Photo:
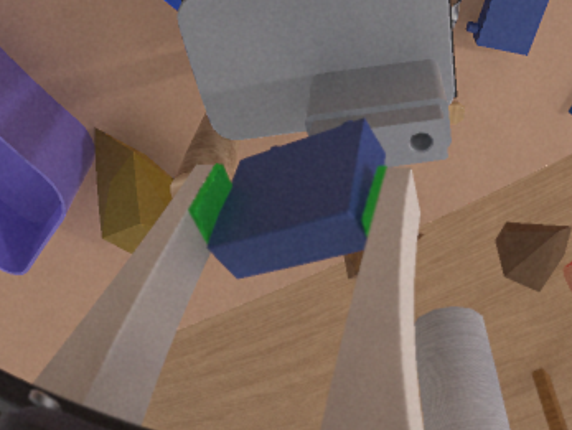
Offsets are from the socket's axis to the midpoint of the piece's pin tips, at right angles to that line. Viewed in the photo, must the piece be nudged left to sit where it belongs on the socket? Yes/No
No

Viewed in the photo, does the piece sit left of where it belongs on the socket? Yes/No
Yes

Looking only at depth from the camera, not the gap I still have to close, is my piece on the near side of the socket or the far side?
It's on the near side.

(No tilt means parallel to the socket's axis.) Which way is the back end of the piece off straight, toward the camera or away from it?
Away from the camera, by 3°.

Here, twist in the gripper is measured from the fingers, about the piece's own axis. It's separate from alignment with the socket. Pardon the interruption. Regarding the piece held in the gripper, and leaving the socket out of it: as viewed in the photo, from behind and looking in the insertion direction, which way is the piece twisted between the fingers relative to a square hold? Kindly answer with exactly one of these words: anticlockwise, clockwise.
anticlockwise

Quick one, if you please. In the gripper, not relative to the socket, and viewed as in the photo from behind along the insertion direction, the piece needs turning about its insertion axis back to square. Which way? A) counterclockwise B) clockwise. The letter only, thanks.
B

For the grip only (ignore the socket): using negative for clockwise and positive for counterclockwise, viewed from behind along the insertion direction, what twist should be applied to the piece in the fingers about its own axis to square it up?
-15°

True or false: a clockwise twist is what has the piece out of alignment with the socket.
False

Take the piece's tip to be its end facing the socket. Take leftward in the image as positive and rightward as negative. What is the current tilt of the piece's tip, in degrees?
-7°

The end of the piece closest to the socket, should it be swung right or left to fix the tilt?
It should be swung left.

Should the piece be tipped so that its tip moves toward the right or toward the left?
Its tip should move toward the left.
